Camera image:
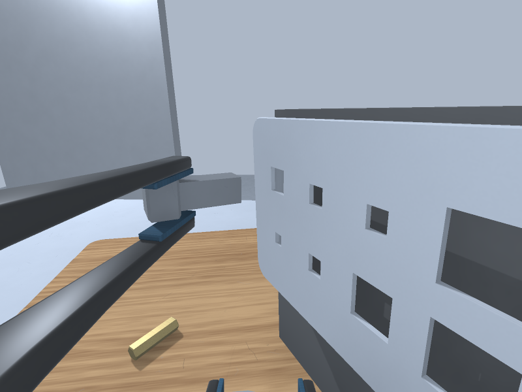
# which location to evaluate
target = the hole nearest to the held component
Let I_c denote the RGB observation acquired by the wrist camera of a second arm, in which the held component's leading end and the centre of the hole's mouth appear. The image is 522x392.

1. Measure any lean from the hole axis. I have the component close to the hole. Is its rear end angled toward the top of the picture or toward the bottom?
Top
